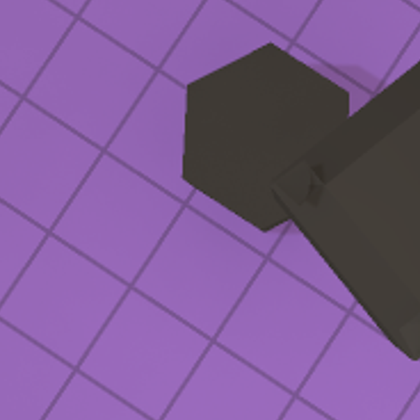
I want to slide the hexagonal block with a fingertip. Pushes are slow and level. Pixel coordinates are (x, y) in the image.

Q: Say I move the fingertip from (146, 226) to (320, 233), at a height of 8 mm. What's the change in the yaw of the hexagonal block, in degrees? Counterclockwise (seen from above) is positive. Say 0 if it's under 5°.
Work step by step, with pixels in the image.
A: In the image, it goes mostly right.
The center of mass is at (267, 142).
The push's line passes below the center of mass.
Pushing right, below the center of mass, turns it counterclockwise.
Answer: 27
